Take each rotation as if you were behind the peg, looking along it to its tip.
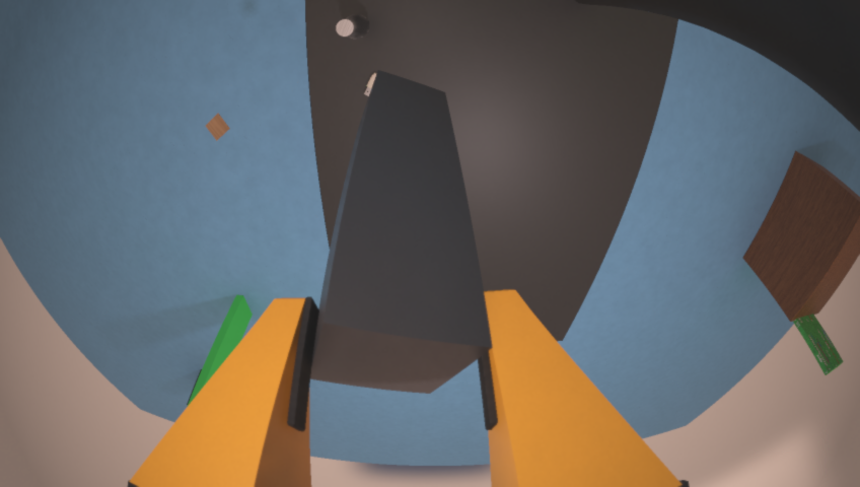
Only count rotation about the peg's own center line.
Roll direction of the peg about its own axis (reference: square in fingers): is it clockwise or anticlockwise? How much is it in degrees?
23° clockwise
